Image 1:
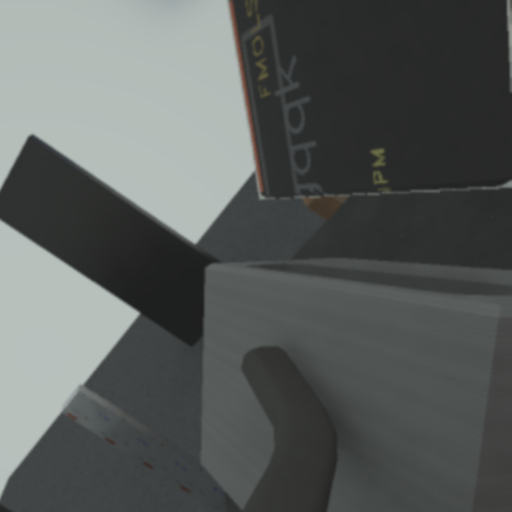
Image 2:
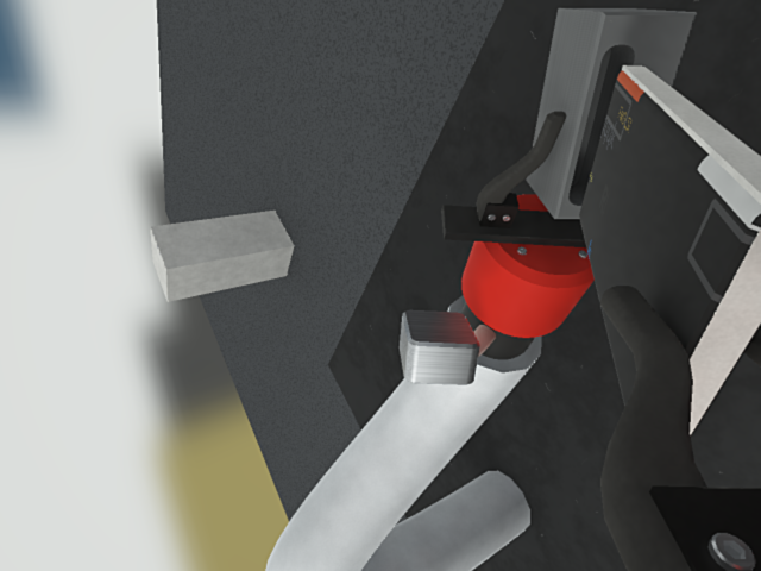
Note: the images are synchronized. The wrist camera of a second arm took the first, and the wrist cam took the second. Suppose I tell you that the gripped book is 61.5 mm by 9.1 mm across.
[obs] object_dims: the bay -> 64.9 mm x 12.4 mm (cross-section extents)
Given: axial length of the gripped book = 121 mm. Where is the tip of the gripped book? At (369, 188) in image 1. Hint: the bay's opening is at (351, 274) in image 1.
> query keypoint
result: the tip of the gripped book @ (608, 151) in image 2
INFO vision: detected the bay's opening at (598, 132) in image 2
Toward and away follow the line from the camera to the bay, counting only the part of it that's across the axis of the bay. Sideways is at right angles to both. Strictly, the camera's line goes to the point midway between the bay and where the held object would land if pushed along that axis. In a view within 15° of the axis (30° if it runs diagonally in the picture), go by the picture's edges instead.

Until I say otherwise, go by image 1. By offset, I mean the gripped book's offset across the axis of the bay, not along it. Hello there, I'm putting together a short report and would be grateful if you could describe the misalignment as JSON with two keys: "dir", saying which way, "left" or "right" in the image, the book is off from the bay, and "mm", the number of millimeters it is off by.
{"dir": "right", "mm": 1.6}
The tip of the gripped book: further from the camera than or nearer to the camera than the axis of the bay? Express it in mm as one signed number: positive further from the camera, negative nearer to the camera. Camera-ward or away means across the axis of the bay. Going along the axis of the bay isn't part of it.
-3.5
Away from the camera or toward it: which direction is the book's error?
Toward the camera.
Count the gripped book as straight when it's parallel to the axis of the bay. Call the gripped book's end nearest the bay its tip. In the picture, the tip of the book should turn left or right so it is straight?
left
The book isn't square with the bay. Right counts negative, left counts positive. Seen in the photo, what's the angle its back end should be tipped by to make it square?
-10°
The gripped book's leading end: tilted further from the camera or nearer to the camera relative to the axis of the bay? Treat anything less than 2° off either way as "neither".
further
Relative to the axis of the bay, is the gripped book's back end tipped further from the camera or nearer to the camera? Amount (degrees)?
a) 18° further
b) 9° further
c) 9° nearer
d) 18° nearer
c
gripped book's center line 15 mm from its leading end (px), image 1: (358, 89)
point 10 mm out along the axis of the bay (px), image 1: (356, 214)
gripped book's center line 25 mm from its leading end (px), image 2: (619, 174)
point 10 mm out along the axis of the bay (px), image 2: (608, 139)
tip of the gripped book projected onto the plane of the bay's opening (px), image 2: (595, 141)
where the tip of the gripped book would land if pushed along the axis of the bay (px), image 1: (362, 276)
